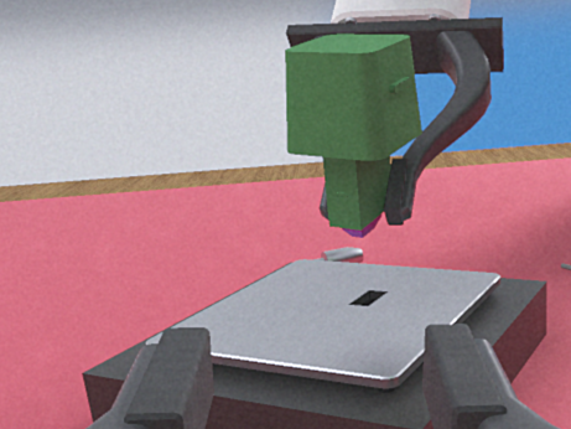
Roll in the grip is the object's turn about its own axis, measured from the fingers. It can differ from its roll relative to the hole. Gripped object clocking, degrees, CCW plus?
-14°
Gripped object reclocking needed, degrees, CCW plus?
+14°
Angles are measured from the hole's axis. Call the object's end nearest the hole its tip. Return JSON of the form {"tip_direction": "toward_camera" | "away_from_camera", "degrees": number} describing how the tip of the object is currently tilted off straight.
{"tip_direction": "away_from_camera", "degrees": 8}
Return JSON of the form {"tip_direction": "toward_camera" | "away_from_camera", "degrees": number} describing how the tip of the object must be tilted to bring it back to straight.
{"tip_direction": "toward_camera", "degrees": 8}
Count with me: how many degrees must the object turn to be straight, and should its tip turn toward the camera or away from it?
8 degrees, toward the camera.
